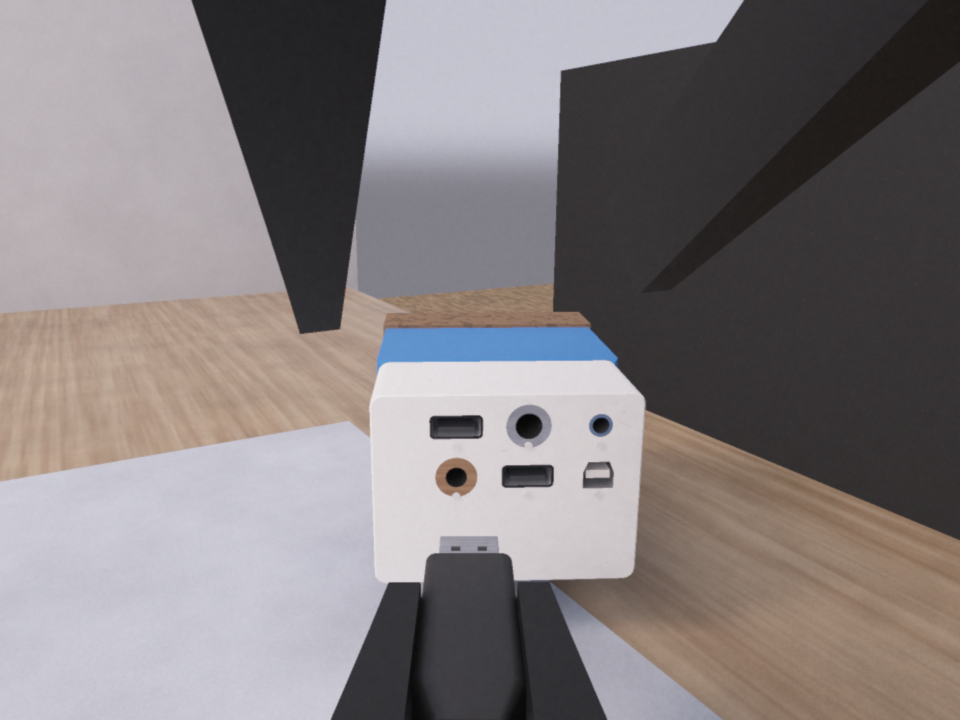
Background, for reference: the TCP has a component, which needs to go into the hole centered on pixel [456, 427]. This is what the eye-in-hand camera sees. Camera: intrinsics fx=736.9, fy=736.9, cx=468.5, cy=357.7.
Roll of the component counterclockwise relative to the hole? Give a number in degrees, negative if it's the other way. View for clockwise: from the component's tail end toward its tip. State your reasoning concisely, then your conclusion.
Across its tip, its midline runs from (440, 545) to (497, 545)
Matched to the hole, that would run from (440, 544) to (497, 545)
So it's rolled about 0°
So: 0
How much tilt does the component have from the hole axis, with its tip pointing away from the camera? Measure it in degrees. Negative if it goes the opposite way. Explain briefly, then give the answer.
If it were straight, the component would be seen about 29° from end-on
It's seen about 28° from end-on
Its tail end leans 29 - 28 = 1° closer to the camera, so its tip points farther from the camera
So: 1
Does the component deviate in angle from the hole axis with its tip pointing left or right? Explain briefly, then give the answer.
Tip at (469, 545)
30 mm back along its center line: (469, 632)
If it were straight, that would be at (477, 633)
The difference has a component of 8.2 px left
At about 5.94 px/mm, that's 8.2 / 5.94 = 1.4 mm
Its tail end leans asin(1.4 / 30) = 3° that way, so its tip points right
So: Right
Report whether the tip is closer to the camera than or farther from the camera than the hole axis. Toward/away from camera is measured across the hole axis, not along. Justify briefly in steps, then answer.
Tip at (469, 545), hole at (456, 427)
Gap along the axis ≈ 42.9 mm
Pushed straight in, it lands at (461, 464)
Its miss has a component of 37.5 px farther from the camera
Scale that way ≈ 3.57 px/mm
Offset = 37.5 / 3.57 = 10.5 mm
So: Farther
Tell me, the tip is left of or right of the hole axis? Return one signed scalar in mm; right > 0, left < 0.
0.4
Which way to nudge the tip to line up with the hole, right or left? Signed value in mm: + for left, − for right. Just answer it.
0.4
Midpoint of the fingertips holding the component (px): (469, 620)
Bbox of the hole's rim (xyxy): [432, 417, 480, 436]
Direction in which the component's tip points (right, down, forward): [0.00, -0.24, 0.97]
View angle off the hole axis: 20°
